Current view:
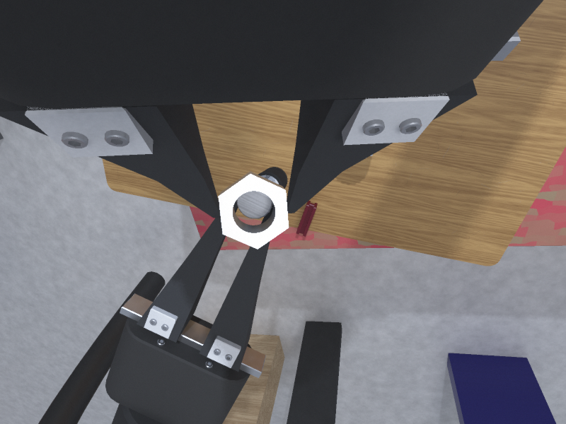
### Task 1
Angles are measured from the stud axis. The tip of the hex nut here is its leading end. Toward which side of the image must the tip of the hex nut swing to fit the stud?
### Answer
Right
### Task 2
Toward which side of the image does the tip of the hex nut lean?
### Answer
Left
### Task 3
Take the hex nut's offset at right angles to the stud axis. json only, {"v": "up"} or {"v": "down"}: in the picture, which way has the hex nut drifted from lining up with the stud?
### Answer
{"v": "down"}
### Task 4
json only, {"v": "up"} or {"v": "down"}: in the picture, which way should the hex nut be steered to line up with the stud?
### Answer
{"v": "up"}
